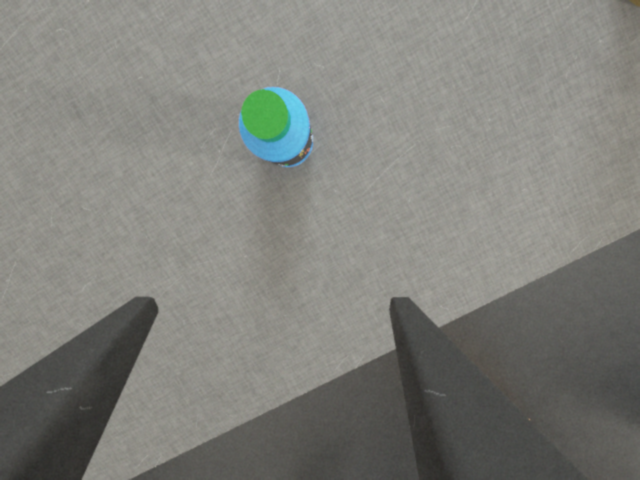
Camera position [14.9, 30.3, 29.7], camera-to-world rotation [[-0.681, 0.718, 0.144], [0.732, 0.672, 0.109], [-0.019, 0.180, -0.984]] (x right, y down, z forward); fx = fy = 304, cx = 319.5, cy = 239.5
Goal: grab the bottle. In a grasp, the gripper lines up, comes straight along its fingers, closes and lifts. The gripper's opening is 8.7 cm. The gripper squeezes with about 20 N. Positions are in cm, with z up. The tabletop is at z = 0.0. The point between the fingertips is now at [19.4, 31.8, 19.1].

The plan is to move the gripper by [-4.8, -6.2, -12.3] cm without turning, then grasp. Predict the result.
It's held firmly, and lifts cleanly.

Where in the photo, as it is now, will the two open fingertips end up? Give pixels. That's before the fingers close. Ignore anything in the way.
[221, 137] and [340, 136]
